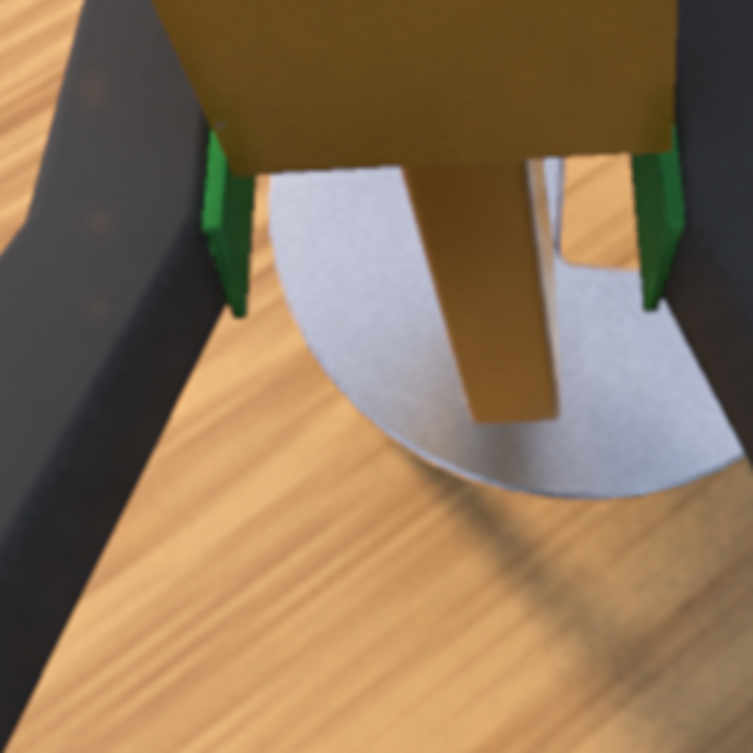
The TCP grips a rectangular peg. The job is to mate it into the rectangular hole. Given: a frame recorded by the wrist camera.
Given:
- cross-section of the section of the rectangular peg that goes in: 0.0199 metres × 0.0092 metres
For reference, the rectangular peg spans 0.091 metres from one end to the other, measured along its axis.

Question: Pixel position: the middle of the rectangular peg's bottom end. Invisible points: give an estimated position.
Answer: (512,326)

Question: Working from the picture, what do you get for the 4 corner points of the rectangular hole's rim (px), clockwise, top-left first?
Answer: (569,95), (654,102), (650,266), (560,258)

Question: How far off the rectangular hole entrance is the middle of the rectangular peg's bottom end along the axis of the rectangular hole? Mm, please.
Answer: 10 mm

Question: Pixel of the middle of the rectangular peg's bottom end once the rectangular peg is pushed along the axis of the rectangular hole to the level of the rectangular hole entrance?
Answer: (509,361)

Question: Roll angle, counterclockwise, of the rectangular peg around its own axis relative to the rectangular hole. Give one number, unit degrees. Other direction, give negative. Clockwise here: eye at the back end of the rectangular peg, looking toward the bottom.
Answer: 6

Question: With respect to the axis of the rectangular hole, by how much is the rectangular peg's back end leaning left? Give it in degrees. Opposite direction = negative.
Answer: 6

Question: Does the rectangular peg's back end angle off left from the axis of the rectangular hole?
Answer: yes

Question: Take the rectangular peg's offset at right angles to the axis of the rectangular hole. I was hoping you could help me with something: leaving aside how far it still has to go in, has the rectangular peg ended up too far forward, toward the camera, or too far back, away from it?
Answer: forward
